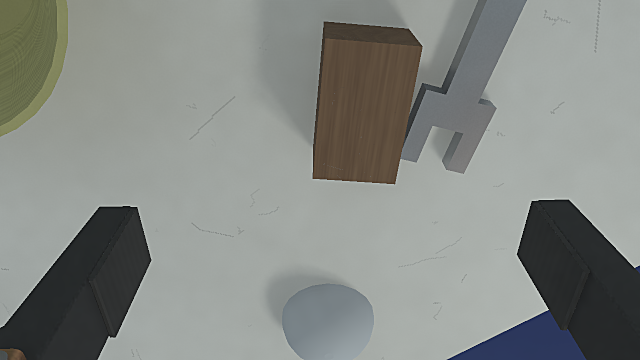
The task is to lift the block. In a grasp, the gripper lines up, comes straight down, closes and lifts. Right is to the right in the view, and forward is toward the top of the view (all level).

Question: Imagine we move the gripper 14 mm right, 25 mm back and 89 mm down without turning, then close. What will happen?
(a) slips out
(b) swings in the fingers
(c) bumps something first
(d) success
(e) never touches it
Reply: d

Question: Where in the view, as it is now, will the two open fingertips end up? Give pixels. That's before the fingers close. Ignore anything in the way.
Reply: (245, 160) and (467, 157)

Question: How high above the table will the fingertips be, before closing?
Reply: 14 mm
